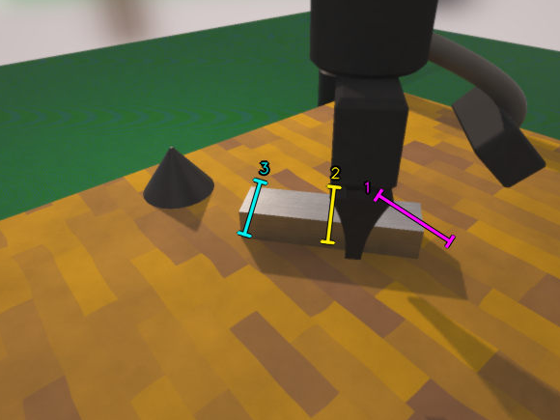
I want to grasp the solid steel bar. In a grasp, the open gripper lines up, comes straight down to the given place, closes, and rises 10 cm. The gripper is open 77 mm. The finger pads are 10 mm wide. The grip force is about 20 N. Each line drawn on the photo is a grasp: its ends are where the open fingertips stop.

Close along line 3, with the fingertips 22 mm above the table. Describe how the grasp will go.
It swings in the fingers, since they grip too far from its center of mass.
